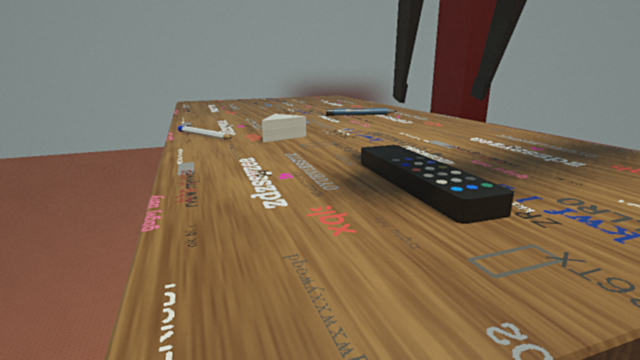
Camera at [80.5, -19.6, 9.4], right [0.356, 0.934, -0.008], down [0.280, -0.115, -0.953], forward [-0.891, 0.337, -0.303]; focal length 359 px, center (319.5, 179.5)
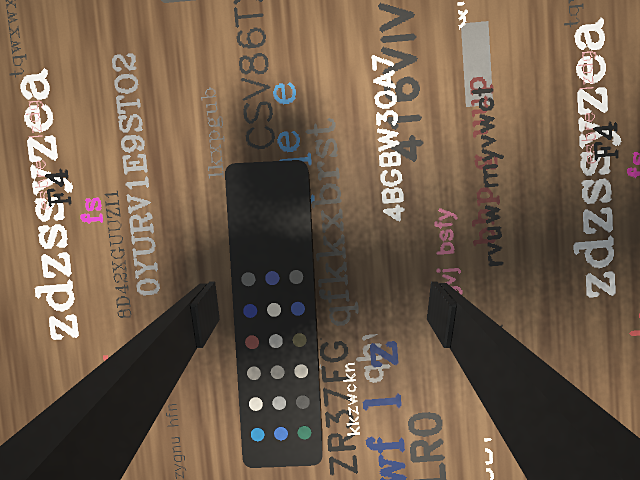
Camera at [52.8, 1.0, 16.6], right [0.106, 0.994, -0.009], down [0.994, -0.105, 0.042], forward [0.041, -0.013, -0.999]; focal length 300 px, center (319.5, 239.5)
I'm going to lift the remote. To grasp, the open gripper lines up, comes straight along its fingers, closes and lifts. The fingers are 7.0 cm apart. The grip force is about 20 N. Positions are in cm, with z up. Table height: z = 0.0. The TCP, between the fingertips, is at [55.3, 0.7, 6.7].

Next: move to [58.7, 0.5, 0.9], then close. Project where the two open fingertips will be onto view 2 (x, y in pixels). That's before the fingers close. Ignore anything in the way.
[258, 337] and [391, 337]

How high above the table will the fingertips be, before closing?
0.9 cm

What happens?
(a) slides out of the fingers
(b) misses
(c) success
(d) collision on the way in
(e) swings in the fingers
d

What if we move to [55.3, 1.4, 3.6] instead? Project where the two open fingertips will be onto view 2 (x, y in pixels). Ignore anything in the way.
[258, 281] and [419, 281]

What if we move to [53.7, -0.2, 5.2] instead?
[201, 253] and [385, 253]
